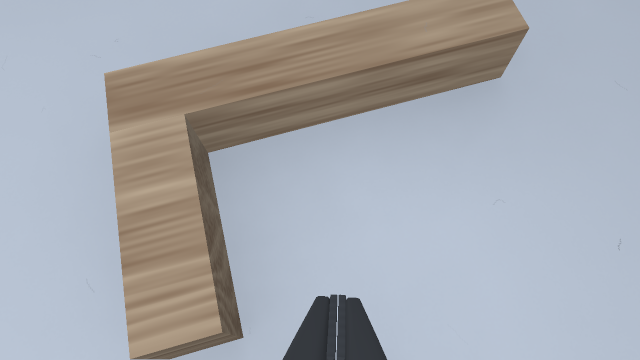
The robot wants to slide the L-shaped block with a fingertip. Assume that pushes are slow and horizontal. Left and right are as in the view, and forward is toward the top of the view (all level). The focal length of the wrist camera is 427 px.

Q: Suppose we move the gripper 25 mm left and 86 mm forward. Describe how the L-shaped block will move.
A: It slides along with almost no turn.

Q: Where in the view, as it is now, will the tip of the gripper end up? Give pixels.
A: (248, 17)

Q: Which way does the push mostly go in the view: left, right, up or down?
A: up

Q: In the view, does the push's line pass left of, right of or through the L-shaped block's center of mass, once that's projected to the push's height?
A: Through it
